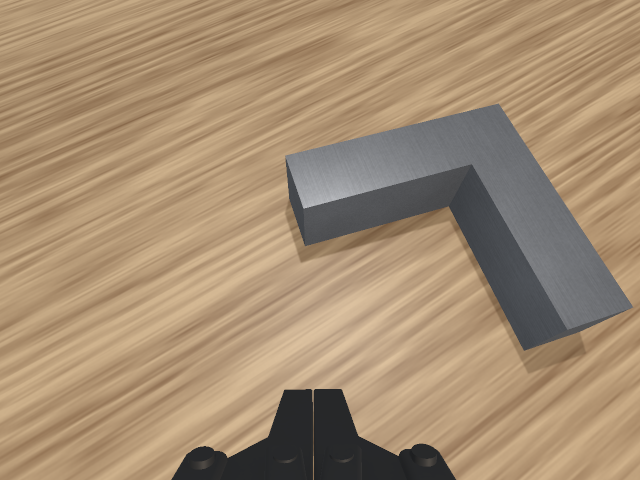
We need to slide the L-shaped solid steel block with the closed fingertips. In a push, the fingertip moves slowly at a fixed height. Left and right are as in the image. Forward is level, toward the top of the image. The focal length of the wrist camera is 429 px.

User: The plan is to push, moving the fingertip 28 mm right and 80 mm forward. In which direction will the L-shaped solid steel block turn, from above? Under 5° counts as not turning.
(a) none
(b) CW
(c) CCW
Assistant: b

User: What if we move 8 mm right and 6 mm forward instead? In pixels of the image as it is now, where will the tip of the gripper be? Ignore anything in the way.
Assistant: (345, 391)

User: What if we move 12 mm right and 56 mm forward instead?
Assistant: (353, 223)
